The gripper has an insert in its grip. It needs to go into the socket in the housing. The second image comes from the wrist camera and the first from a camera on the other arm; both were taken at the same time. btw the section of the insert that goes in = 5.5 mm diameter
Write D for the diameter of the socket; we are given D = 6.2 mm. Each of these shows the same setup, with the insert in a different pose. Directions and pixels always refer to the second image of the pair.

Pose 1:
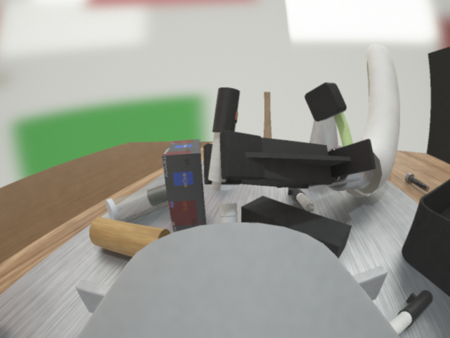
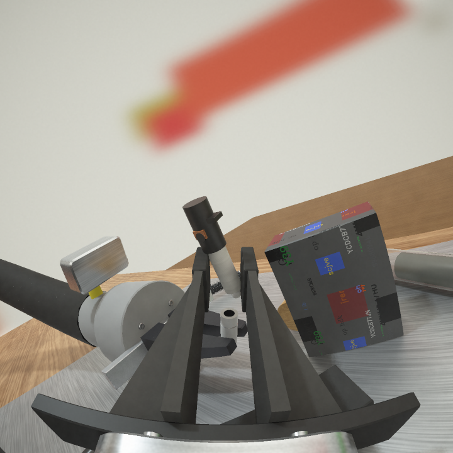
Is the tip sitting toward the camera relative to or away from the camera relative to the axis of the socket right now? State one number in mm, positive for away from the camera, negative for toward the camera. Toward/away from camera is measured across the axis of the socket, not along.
+5.6

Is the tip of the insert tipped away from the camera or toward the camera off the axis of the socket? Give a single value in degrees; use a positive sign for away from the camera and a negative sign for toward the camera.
+1.3

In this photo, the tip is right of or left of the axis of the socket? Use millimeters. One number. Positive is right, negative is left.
+4.6
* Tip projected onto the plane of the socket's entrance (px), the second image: (237, 307)

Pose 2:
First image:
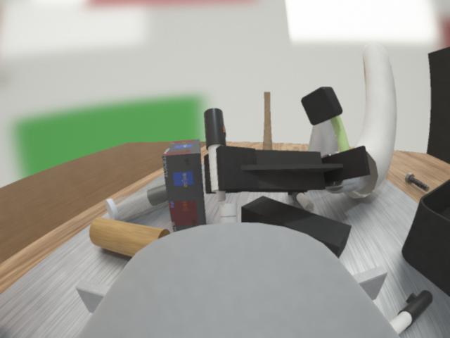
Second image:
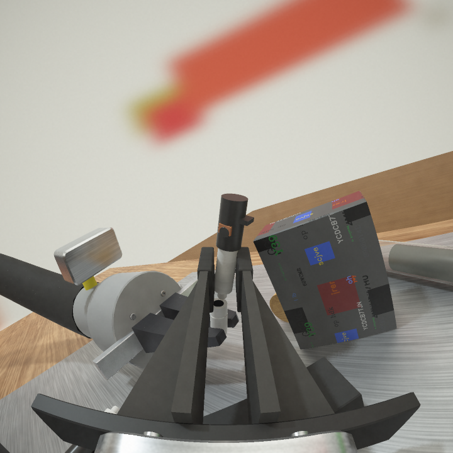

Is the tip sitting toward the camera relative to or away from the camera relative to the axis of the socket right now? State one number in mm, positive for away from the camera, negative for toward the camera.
+3.2

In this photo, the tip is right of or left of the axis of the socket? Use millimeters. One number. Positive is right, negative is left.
+2.1
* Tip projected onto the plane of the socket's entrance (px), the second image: (221, 299)

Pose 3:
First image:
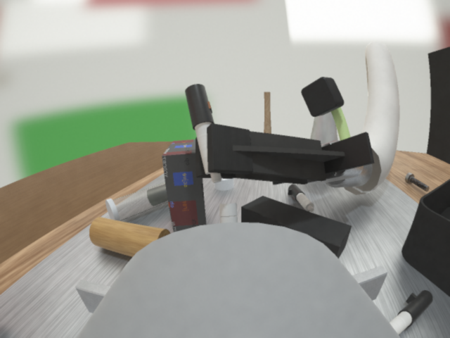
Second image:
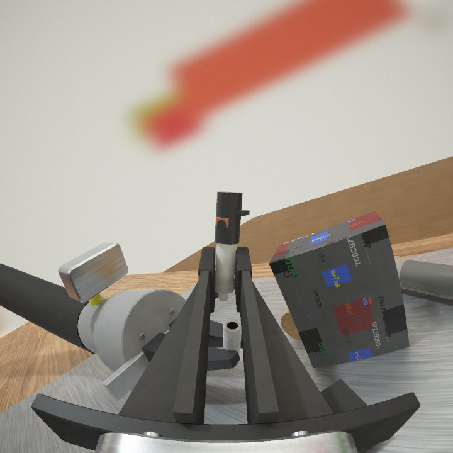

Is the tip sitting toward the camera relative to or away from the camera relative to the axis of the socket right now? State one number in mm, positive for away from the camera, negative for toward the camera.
+8.9

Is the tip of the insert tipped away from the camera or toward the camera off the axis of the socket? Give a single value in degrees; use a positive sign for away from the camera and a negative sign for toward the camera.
-11.3

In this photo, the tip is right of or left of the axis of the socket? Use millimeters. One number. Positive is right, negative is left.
-5.2
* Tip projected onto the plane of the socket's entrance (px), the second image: (223, 315)

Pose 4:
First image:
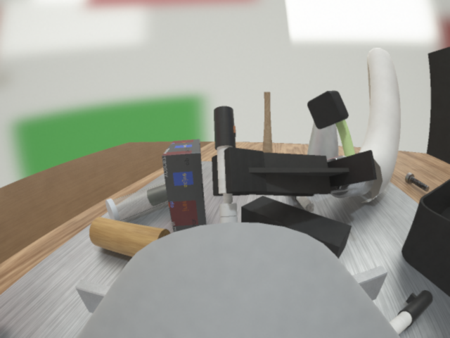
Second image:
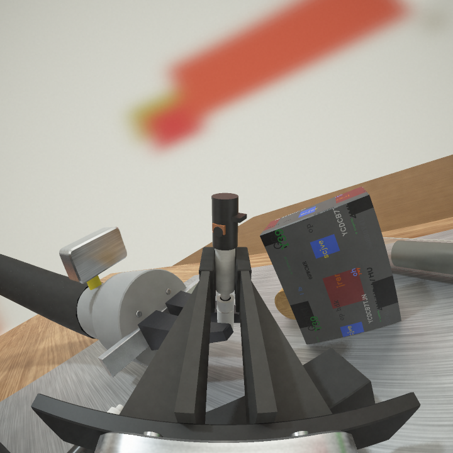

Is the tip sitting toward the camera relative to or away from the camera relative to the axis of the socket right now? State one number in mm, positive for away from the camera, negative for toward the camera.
-0.1

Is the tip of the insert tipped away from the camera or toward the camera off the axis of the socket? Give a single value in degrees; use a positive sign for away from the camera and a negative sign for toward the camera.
0.0

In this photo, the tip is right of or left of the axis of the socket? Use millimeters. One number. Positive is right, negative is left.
-0.1
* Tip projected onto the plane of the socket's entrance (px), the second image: (225, 297)

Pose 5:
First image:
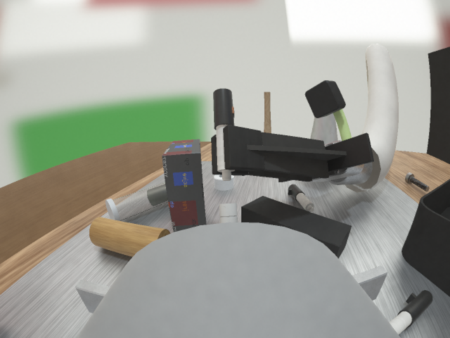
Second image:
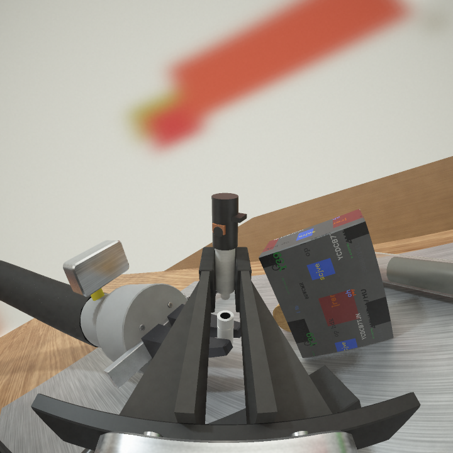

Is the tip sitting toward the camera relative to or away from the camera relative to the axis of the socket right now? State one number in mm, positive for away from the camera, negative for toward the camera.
0.0

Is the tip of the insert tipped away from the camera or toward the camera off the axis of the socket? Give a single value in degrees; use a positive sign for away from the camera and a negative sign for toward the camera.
0.0

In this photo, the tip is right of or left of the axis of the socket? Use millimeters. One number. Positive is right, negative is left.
0.0
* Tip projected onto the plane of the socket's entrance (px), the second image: (225, 315)
